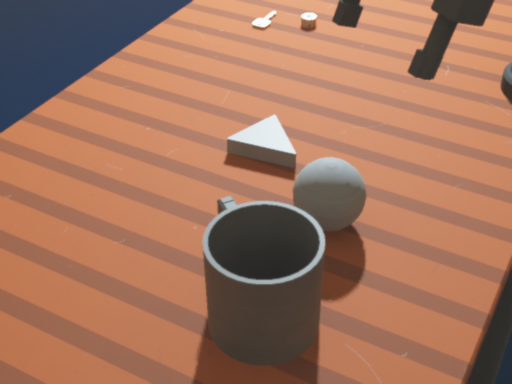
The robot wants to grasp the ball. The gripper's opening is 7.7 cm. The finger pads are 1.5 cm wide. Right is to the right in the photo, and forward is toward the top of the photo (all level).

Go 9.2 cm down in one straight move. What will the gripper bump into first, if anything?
Nothing
